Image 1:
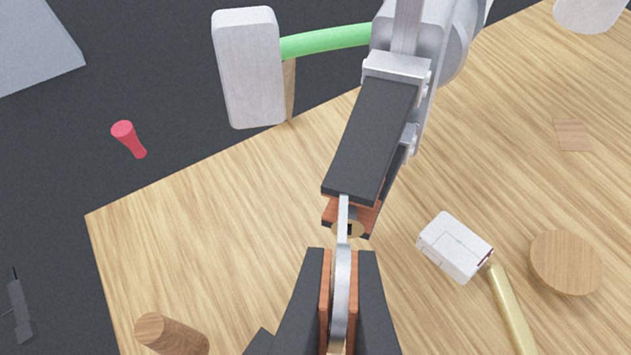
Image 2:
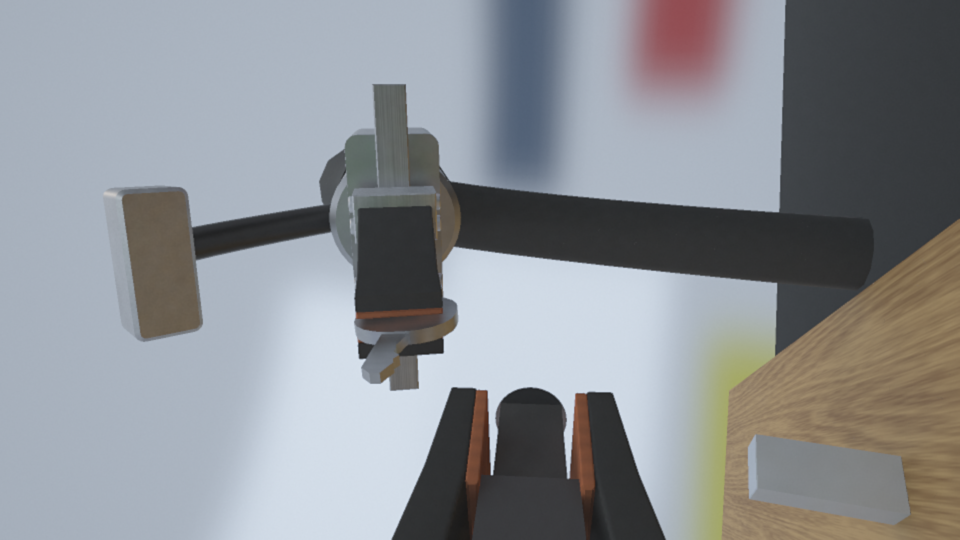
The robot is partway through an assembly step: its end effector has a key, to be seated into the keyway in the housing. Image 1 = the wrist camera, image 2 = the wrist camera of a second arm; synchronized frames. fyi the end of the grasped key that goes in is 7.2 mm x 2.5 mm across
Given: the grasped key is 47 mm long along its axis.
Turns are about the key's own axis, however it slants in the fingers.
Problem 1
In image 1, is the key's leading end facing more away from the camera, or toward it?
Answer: away
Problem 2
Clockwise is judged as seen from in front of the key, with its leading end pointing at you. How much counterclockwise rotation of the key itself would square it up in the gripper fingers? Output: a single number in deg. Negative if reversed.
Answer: -3.6
